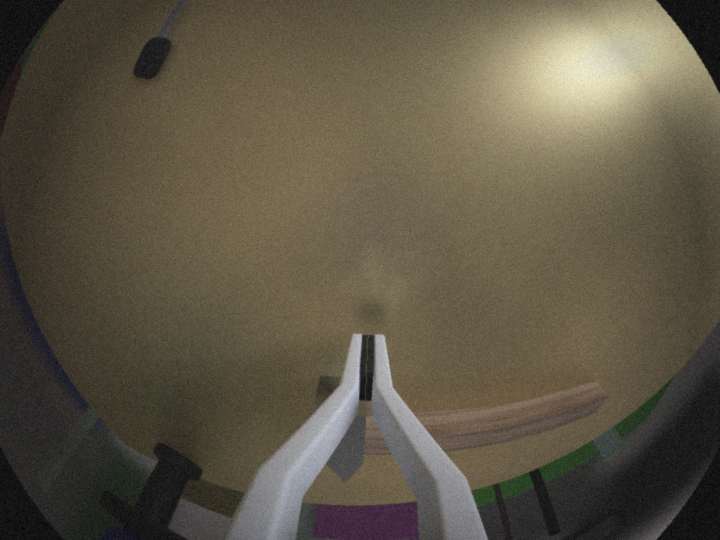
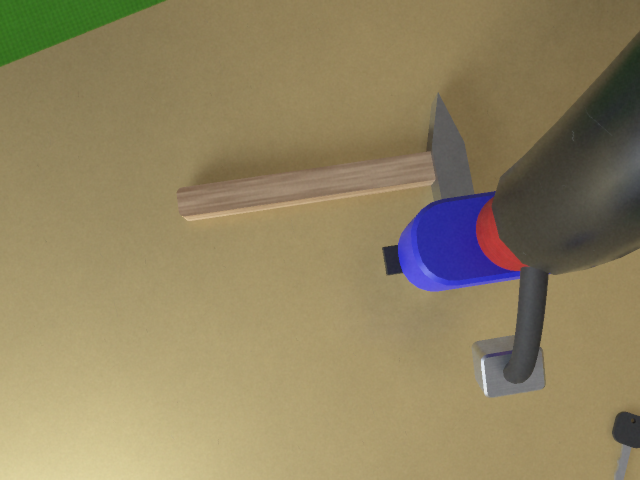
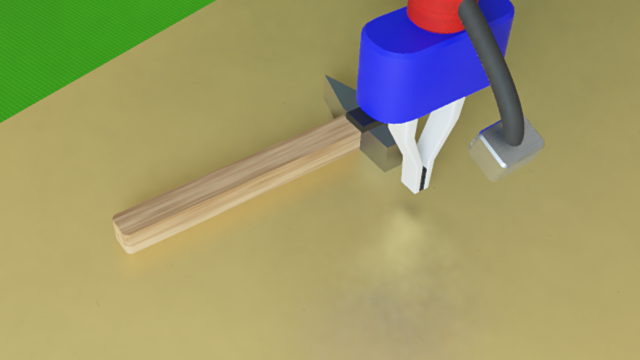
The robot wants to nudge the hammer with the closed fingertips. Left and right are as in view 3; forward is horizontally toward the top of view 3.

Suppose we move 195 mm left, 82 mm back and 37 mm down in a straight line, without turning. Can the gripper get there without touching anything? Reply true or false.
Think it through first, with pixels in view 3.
Path of the gripper's tip: (414, 183) to (153, 293)
Height above the table: 16 mm to -22 mm
After 89 mm, a finger hits the table at (313, 235).
Answer: false
